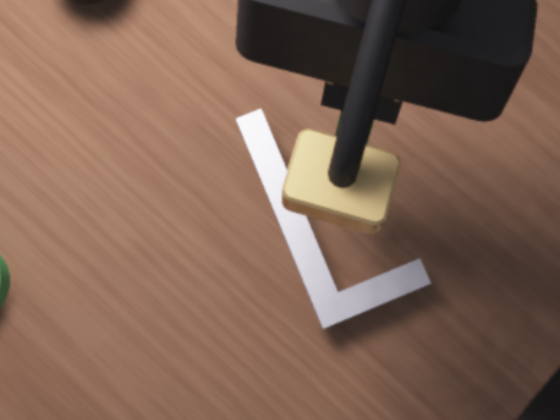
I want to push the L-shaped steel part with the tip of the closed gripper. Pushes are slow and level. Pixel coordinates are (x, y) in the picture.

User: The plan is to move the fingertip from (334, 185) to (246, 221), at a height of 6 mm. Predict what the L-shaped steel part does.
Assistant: It slides, and turns counterclockwise by about 35° (seen from above).
